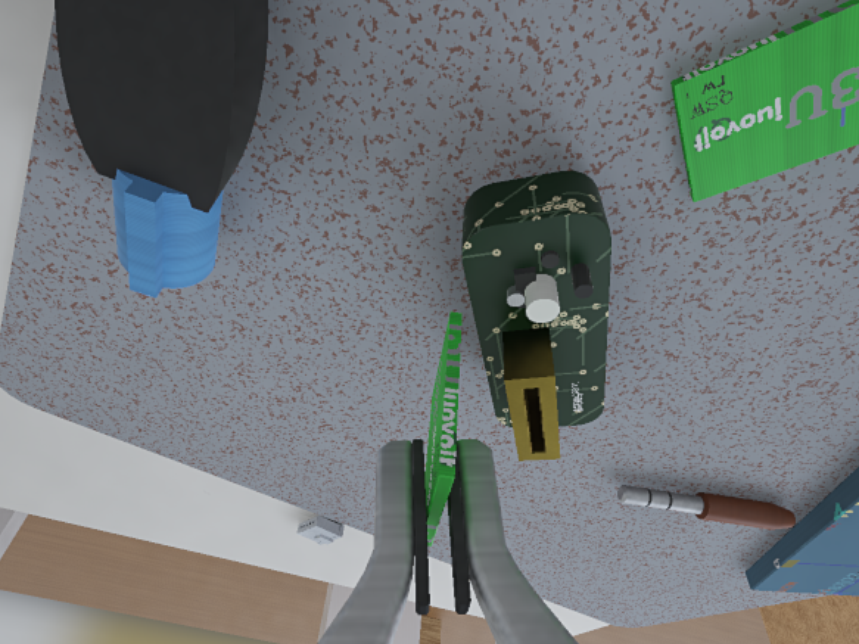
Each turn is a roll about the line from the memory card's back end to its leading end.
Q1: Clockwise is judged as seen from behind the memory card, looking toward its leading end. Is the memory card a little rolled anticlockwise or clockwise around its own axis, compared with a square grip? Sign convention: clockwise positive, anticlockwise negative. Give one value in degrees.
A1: 6
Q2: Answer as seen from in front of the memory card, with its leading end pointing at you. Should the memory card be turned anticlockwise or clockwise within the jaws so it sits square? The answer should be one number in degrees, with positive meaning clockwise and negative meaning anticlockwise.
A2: 6
